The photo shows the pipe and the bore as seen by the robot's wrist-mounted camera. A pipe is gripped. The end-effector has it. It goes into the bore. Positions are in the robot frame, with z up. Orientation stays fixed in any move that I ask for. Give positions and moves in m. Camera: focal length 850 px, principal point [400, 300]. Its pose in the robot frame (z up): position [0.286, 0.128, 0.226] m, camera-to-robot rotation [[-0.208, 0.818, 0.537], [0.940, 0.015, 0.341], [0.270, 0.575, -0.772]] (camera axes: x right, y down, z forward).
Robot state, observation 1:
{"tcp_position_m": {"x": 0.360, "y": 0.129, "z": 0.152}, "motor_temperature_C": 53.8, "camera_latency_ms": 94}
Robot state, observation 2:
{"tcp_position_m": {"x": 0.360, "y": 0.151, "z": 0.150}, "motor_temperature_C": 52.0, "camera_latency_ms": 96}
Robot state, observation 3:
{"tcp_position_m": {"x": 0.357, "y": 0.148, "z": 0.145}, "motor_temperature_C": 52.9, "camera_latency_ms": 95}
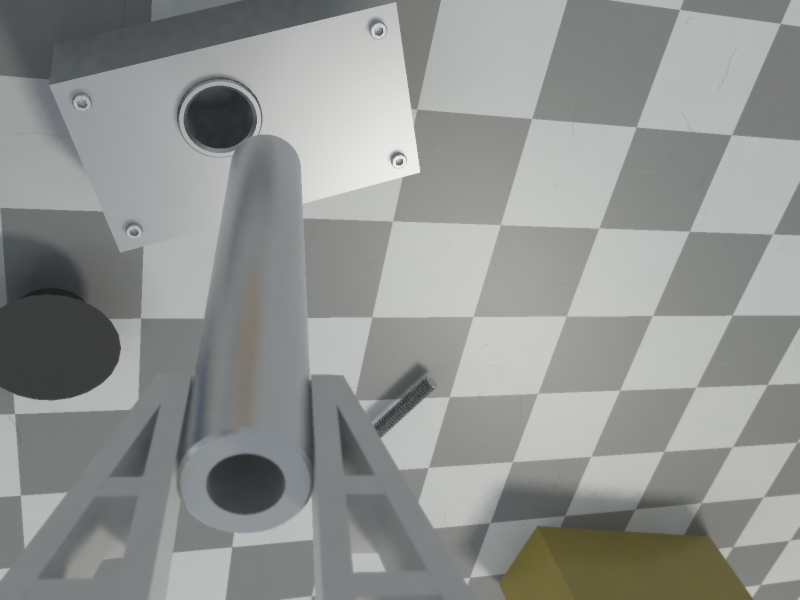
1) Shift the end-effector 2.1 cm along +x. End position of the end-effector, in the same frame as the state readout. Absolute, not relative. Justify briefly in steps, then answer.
Now at {"x": 0.357, "y": 0.148, "z": 0.145}
Move by {"x": 0.021, "y": 0.000, "z": 0.000}
x: 0.357 + 0.021 = 0.378
y: 0.148 + 0.000 = 0.148
z: 0.145 + 0.000 = 0.145
Final answer: {"x": 0.378, "y": 0.148, "z": 0.145}
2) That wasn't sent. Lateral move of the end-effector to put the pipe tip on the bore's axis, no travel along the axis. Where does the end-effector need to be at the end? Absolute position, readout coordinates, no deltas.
{"x": 0.362, "y": 0.143, "z": 0.145}
